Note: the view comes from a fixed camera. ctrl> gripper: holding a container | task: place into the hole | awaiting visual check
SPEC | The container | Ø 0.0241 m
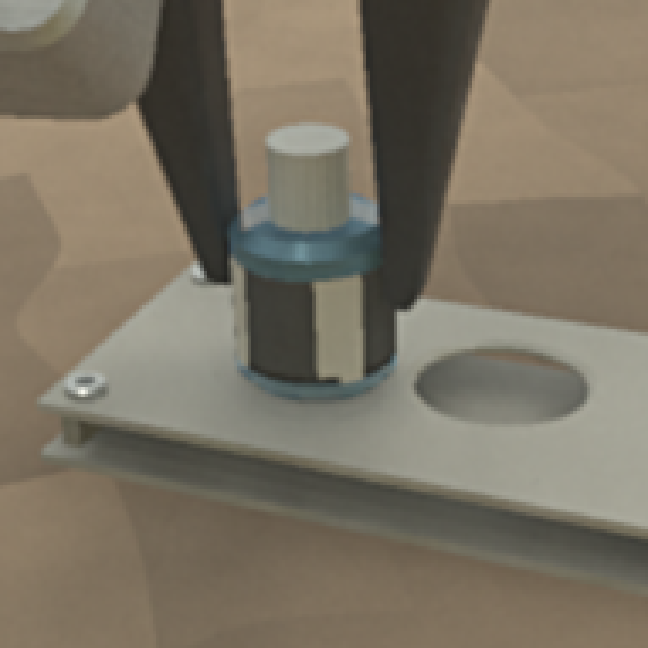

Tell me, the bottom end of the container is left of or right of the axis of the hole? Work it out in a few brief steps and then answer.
Lower end at (317,370), hole at (500,381)
Gap along the axis ≈ 0.4 mm
Pushed straight in, it lands at (317,372)
Its miss has a component of 183.3 px left
Scale that way ≈ 6.82 px/mm
Offset = 183.3 / 6.82 = 26.9 mm
Final answer: Left
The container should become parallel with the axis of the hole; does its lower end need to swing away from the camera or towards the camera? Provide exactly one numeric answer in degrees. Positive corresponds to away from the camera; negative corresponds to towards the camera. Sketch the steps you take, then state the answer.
If it were straight, the container would be seen about 63° from end-on
It's seen about 62° from end-on
Its tail end leans 63 - 62 = 1° towards the camera, so its lower end points away from the camera
Final answer: -1
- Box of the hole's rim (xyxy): [413, 343, 588, 422]
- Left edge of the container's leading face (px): (250,369)
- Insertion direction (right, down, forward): [0.07, 0.95, 0.31]
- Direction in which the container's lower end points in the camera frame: [0.09, 0.94, 0.33]
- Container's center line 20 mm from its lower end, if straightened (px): (313,248)
